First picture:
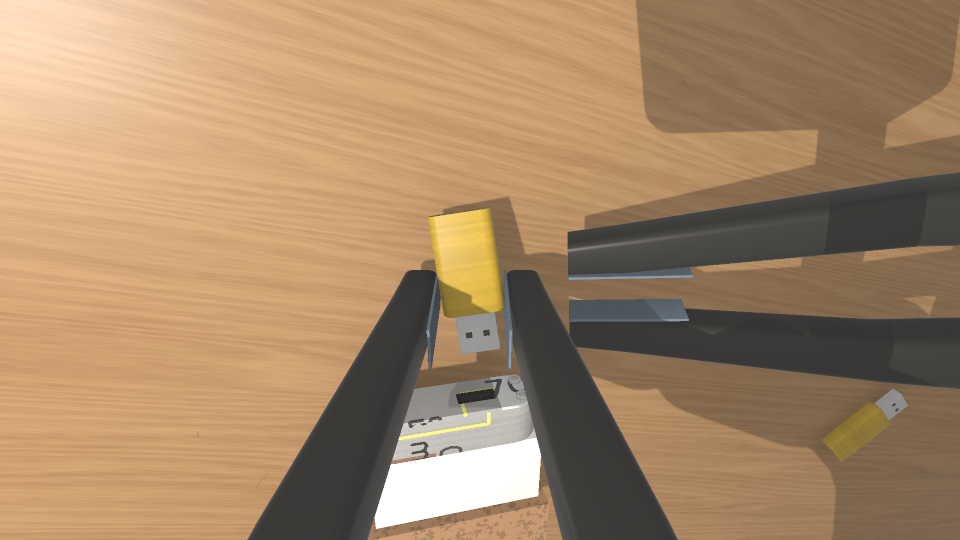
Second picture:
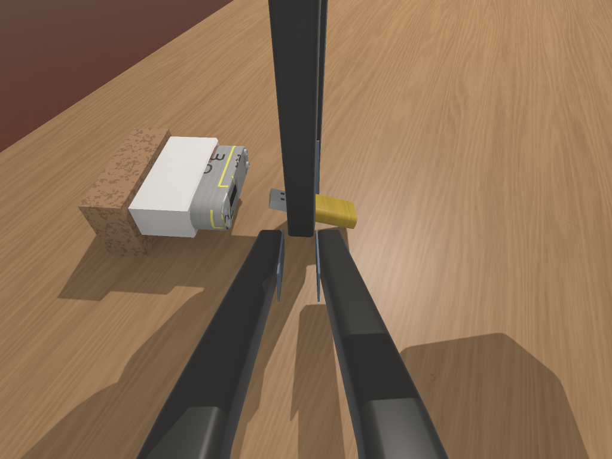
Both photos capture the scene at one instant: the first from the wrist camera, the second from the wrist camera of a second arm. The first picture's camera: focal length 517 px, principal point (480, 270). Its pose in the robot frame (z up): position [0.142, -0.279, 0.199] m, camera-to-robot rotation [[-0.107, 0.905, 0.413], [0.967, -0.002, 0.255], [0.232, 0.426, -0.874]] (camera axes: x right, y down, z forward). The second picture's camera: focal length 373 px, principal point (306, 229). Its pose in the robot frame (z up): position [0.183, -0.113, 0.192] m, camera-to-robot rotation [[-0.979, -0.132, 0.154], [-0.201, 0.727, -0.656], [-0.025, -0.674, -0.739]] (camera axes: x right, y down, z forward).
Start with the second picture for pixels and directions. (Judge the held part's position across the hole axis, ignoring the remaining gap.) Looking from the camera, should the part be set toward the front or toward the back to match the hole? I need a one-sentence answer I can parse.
It should be set toward the back.
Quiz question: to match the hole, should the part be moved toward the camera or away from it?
Away from it
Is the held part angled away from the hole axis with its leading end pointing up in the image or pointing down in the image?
Up
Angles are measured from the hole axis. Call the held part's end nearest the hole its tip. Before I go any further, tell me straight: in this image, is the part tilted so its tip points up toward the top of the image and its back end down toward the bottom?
Yes
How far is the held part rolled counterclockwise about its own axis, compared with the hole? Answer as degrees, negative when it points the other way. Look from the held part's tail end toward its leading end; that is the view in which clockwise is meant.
-13
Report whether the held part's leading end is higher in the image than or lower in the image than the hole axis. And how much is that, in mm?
0.4 mm lower
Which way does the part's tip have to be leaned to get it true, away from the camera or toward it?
Away
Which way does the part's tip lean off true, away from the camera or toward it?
Toward
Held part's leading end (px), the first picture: (480, 349)
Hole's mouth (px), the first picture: (476, 396)
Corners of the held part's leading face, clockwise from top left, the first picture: (461, 349), (500, 344), (500, 349), (461, 354)
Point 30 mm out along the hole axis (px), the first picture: (475, 315)
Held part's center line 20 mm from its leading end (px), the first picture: (470, 286)
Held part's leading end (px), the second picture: (269, 197)
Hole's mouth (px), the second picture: (233, 195)
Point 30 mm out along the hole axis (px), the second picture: (294, 198)
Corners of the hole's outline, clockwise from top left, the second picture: (235, 183), (237, 190), (231, 208), (229, 200)
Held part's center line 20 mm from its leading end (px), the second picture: (309, 206)
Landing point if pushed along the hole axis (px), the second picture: (232, 196)
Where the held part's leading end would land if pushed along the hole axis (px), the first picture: (480, 396)
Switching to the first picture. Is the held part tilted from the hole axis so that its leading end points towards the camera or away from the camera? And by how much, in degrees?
16° towards
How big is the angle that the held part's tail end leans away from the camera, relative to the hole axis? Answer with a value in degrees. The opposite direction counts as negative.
+16
